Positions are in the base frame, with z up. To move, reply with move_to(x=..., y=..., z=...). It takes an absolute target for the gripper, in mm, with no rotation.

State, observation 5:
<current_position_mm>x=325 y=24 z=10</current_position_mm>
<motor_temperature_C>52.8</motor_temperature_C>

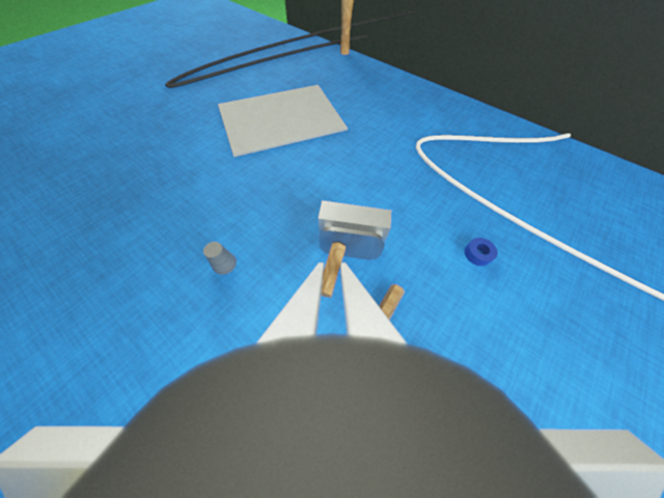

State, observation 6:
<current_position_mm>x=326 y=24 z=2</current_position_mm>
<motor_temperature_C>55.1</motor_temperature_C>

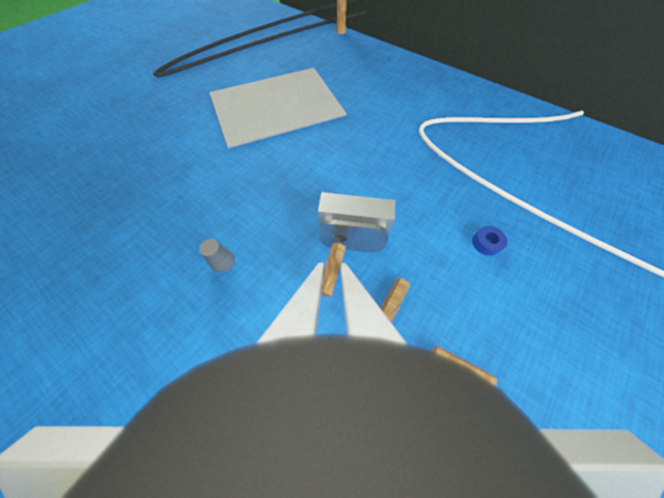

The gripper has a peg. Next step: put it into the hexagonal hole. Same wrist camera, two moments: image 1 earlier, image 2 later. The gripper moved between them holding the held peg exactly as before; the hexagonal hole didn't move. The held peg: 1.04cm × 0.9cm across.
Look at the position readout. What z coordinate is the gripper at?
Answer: 2

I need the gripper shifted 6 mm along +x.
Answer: move_to(x=332, y=24, z=2)

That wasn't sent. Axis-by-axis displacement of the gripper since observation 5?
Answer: x=1 y=0 z=-8
